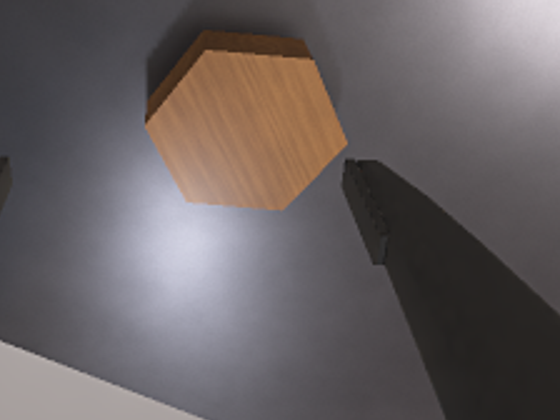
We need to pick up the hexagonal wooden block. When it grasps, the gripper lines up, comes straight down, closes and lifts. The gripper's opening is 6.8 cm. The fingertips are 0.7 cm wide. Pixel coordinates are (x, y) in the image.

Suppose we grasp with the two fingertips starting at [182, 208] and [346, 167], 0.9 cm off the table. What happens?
It slips out as the fingers close.
